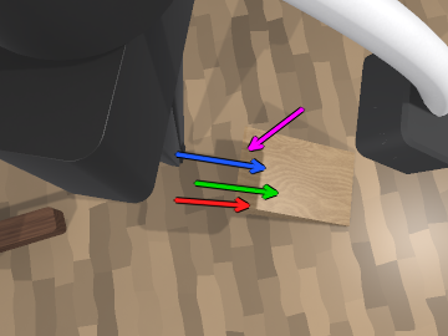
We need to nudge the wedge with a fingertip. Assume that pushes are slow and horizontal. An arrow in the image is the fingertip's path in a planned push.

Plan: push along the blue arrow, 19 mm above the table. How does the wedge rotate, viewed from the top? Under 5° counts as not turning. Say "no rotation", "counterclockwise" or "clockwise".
no rotation
